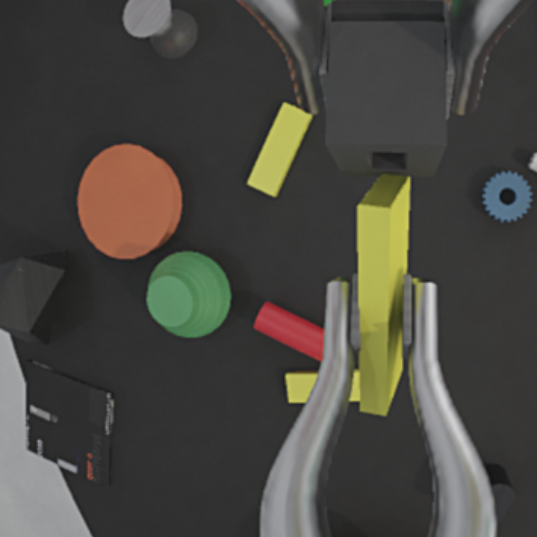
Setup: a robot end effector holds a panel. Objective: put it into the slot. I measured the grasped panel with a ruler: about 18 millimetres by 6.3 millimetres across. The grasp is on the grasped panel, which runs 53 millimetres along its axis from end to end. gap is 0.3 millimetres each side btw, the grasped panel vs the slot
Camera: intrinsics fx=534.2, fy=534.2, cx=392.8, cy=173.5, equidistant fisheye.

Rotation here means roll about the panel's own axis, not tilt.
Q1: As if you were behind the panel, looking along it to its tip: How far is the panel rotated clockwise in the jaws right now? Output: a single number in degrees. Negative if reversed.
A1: -13
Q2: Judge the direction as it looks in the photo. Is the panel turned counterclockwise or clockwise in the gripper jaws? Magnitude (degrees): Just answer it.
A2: Clockwise, 13°
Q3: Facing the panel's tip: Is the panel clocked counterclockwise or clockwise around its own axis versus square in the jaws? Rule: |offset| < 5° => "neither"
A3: Clockwise
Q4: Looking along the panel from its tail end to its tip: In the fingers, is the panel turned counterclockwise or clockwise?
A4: Counterclockwise
